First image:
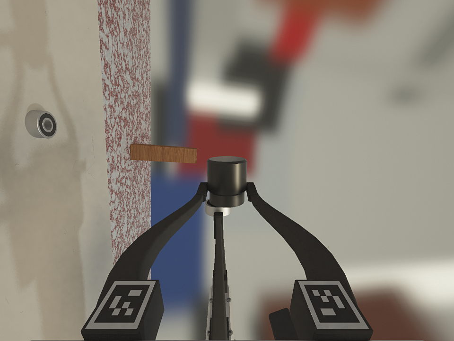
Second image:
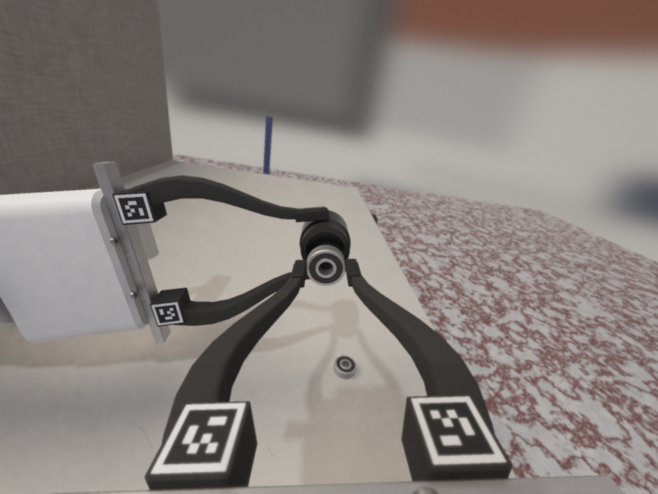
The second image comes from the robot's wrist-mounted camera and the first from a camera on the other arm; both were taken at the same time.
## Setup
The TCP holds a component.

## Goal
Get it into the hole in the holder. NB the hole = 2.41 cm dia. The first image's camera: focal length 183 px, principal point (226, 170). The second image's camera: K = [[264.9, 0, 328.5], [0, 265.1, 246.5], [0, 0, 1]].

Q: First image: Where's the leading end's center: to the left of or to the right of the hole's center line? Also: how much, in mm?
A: 8 mm left
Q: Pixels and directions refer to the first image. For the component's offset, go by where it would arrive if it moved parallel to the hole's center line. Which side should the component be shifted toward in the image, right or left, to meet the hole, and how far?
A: Right, 8 mm
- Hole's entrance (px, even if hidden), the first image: (226, 200)
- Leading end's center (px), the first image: (218, 202)
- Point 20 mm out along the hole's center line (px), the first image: (226, 221)
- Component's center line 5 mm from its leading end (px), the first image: (218, 207)
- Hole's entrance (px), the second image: (325, 250)
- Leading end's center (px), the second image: (325, 262)
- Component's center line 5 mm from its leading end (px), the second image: (325, 266)
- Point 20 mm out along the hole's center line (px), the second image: (325, 264)
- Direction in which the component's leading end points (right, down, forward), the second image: [-0.02, -0.37, 0.93]
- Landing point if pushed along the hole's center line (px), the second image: (325, 261)
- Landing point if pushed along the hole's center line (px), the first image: (218, 200)
